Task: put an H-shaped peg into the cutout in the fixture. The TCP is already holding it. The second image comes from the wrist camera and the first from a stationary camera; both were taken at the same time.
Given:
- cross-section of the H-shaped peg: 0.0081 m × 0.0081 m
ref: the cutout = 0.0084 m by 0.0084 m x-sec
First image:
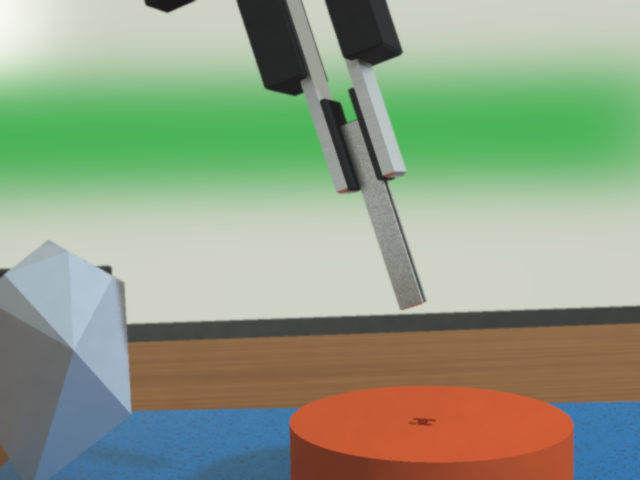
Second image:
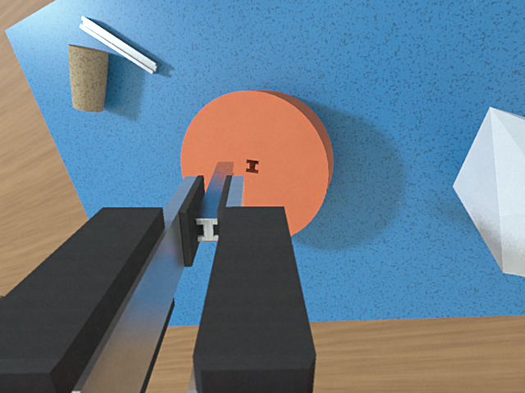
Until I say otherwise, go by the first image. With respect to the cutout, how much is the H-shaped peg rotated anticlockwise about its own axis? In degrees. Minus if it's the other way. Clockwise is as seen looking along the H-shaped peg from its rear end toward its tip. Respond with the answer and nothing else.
3

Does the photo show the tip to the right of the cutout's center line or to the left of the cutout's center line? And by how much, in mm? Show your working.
Tip at [413, 305], cutout at [422, 421]
Gap along the axis ≈ 42.9 mm
Pushed straight in, it lands at [415, 428]
Its miss has a component of 7.1 px to the left
Scale that way ≈ 2.87 px/mm
Offset = 7.1 / 2.87 = 2.5 mm
Final answer: 2.5 mm left

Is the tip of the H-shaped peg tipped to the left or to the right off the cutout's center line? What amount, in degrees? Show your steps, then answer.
Tip at [413, 305]
50 mm back along its center line: [368, 167]
If it were straight, that would be at [412, 159]
The difference has a component of 44.4 px to the left
At about 2.94 px/mm, that's 44.4 / 2.94 = 15.1 mm
Its rear end leans asin(15.1 / 50) = 18° that way, so its tip points to the right
Final answer: 18° right

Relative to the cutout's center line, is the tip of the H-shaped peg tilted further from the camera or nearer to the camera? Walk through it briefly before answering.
If it were straight, the H-shaped peg would be seen about 81° from end-on
It's seen about 87° from end-on
Its rear end leans 87 - 81 = 6° further from the camera, so its tip points nearer to the camera
Final answer: Nearer

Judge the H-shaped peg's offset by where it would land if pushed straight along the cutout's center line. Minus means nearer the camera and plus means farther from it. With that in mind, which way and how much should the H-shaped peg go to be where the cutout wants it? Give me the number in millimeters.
+8.7 mm

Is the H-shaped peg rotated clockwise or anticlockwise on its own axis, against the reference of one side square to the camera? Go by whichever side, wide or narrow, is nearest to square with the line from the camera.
Clockwise
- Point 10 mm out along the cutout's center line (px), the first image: [421, 394]
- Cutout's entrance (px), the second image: [252, 166]
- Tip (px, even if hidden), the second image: [226, 169]
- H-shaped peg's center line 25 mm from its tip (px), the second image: [221, 185]
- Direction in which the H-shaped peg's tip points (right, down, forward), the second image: [-0.02, -0.38, 0.93]
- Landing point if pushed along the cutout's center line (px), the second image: [253, 152]

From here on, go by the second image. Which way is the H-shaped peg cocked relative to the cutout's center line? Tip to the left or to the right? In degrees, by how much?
18° left
